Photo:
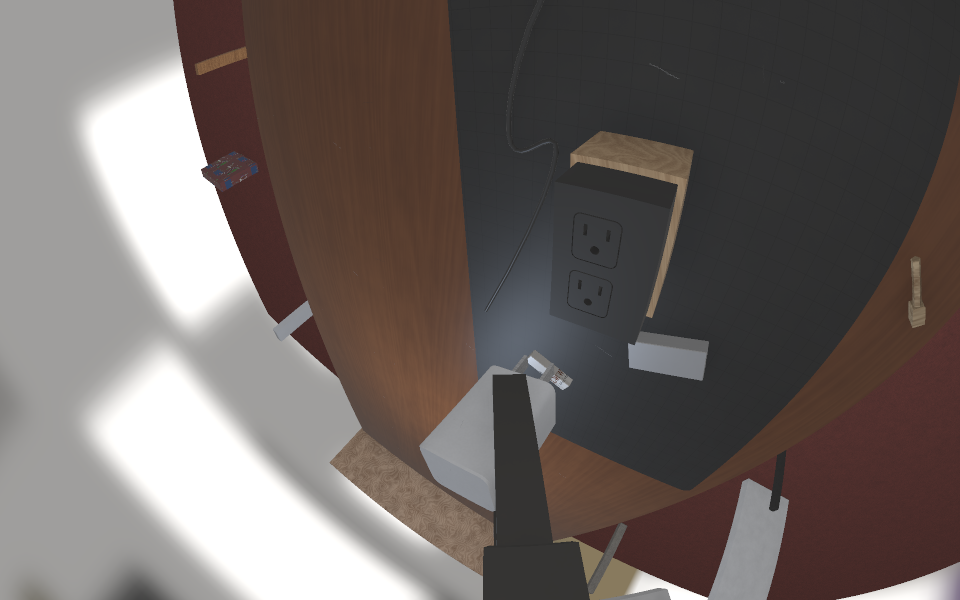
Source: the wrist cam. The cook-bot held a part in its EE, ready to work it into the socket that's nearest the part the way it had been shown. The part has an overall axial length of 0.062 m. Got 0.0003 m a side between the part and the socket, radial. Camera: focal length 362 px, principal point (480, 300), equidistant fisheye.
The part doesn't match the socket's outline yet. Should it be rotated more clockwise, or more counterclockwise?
It should be rotated more clockwise.
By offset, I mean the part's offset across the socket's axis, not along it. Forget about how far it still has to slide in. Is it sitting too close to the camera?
Yes
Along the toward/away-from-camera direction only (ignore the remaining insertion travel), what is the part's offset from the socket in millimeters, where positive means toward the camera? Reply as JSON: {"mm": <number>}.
{"mm": 10.4}
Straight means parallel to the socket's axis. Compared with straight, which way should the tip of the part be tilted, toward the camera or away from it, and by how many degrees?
Toward the camera, 6°
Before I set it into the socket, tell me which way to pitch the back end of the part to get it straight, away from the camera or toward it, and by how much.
Away from the camera by 6°
